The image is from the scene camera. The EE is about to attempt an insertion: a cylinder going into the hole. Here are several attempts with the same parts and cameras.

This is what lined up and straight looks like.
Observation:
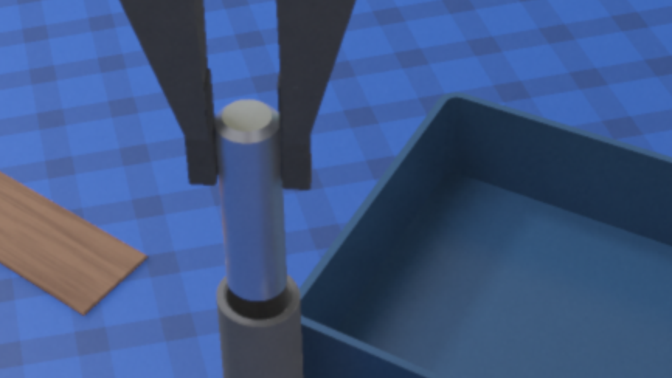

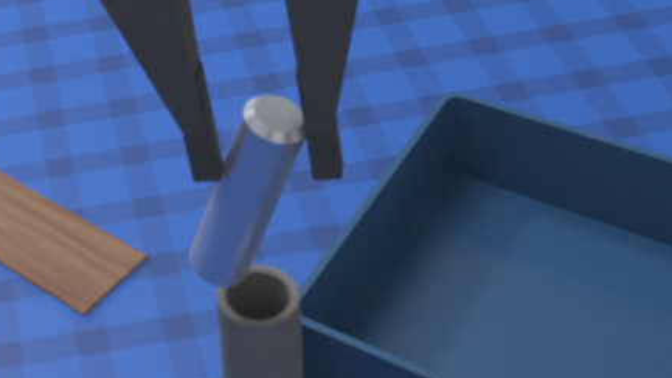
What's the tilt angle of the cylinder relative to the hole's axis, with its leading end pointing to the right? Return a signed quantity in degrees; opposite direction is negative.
-17

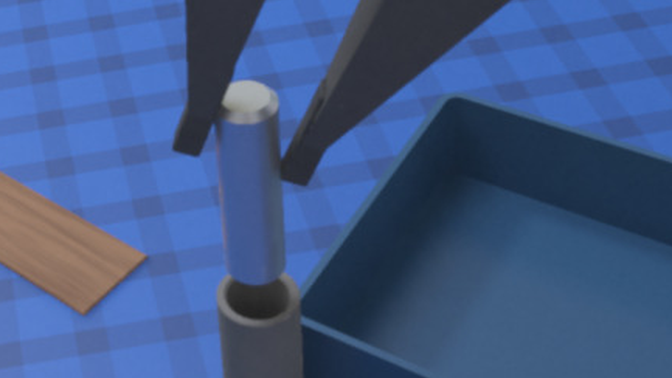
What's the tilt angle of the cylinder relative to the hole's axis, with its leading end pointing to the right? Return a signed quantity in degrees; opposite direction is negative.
0

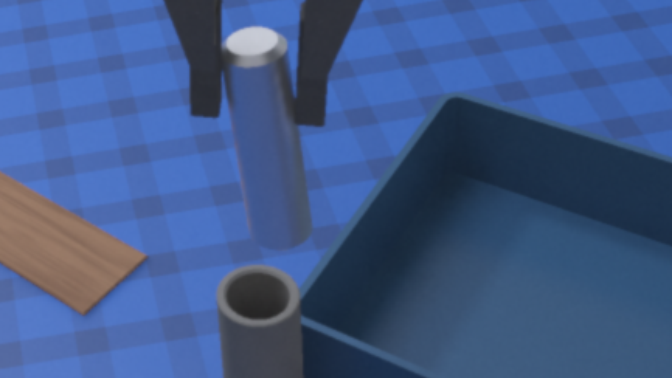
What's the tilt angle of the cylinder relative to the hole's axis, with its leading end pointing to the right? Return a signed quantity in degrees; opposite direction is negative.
5

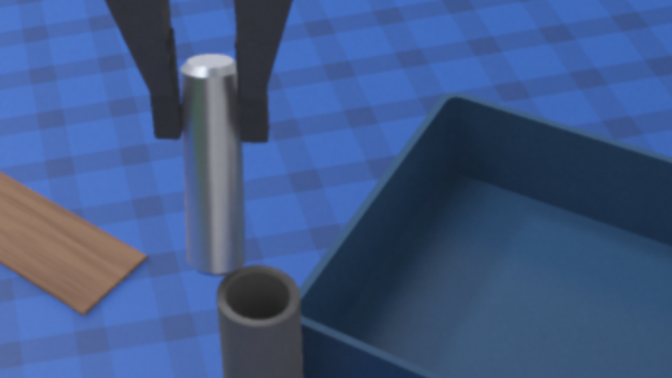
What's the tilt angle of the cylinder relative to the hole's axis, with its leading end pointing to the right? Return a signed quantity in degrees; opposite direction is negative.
-2

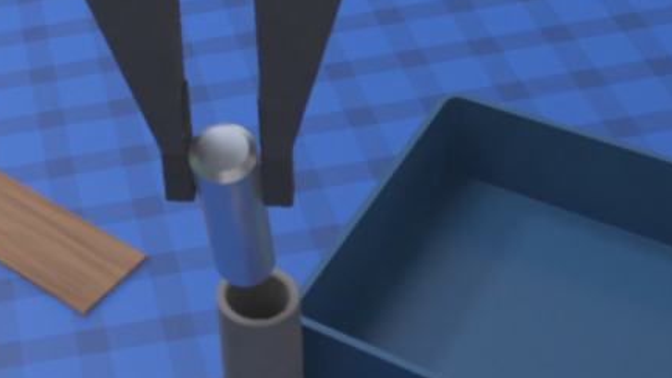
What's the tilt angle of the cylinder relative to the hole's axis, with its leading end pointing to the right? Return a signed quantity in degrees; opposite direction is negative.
3

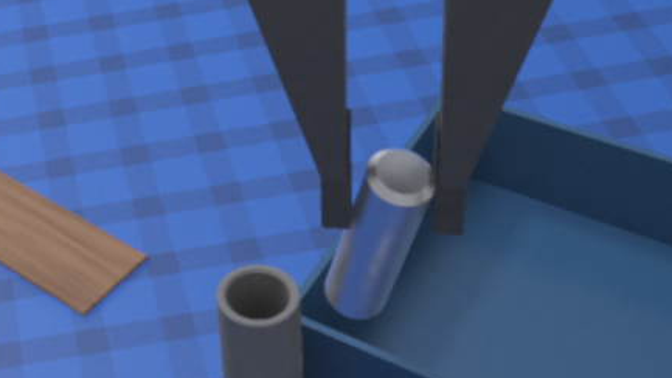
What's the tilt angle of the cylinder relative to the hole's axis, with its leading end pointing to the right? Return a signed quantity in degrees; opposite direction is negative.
-10

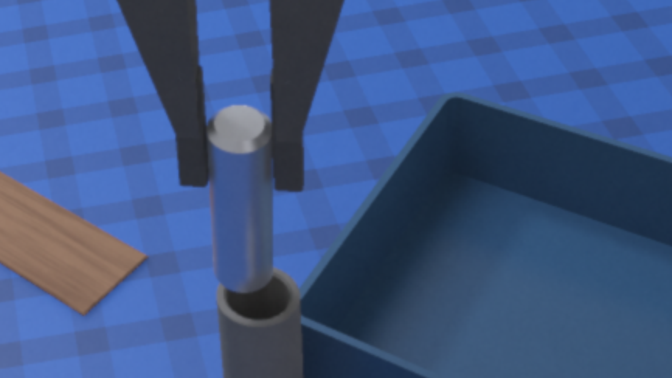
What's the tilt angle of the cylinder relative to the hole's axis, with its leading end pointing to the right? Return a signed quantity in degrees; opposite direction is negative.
-1
